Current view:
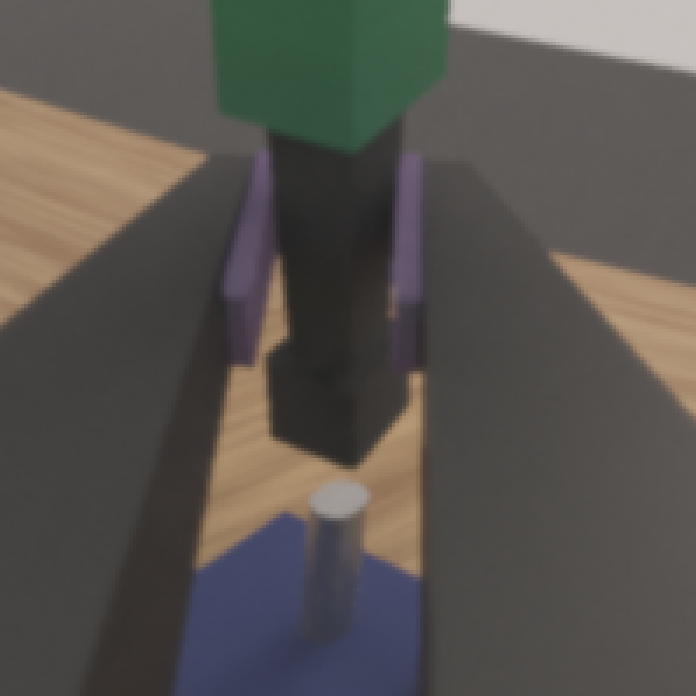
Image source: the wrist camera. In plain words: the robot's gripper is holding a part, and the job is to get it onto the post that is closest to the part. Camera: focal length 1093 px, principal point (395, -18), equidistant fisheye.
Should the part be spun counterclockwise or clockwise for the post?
Clockwise

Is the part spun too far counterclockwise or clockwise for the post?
Counterclockwise

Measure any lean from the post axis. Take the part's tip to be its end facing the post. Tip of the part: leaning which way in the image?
Right

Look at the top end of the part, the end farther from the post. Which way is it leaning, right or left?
Left

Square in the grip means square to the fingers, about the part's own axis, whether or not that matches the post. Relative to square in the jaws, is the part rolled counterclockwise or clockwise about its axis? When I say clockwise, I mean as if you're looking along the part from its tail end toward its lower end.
Clockwise

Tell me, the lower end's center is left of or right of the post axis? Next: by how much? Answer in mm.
Left, 0.7 mm

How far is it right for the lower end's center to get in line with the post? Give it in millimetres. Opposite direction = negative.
0.7

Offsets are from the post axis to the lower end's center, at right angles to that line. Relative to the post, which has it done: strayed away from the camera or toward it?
toward

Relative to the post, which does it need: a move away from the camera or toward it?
away

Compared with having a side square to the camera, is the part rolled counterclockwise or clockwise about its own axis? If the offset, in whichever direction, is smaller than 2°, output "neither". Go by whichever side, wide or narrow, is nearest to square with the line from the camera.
Clockwise

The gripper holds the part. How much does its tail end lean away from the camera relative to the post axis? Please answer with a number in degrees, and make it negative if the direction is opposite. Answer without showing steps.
-10

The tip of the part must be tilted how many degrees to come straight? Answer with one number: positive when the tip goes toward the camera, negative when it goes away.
+10°

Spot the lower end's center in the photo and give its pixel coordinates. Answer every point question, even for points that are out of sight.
(341, 421)

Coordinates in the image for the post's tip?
(339, 498)

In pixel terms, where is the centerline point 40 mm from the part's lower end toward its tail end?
(336, 93)

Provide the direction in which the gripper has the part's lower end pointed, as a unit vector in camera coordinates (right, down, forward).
[-0.01, 0.94, 0.34]

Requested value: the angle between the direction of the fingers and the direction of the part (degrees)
90°

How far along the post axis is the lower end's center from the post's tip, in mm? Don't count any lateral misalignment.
11.6 mm

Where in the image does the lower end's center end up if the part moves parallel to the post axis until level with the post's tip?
(332, 504)

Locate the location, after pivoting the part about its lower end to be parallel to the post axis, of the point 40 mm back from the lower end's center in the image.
(378, 69)

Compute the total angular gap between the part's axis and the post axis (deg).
11°
